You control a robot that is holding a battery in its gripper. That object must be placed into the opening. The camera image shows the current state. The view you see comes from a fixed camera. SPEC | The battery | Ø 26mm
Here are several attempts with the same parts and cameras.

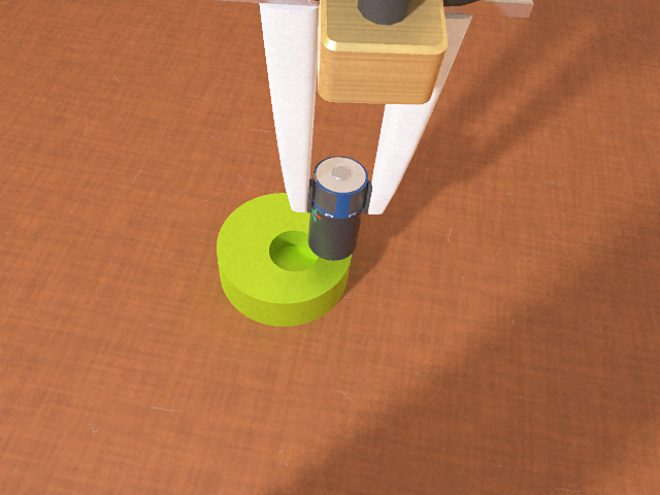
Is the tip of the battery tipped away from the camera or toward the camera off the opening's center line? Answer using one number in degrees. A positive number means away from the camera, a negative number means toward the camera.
-3.8
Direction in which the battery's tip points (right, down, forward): [-0.08, 0.63, 0.77]

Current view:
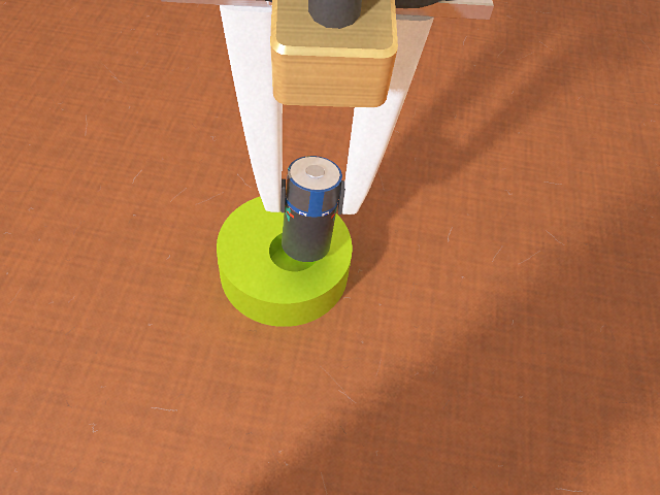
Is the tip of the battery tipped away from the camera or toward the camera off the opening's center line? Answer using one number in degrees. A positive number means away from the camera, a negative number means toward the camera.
-7.3
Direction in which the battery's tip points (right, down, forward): [-0.12, 0.67, 0.73]
